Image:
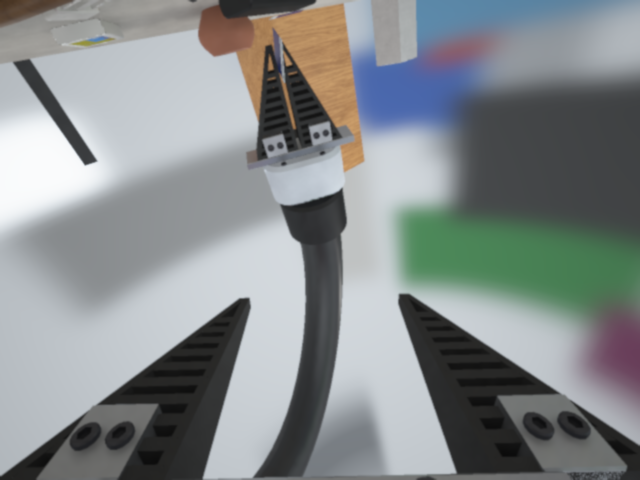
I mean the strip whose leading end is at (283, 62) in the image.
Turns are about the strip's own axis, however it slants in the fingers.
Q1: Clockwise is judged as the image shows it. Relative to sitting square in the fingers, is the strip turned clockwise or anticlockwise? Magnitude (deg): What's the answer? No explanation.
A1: Clockwise, 11 degrees
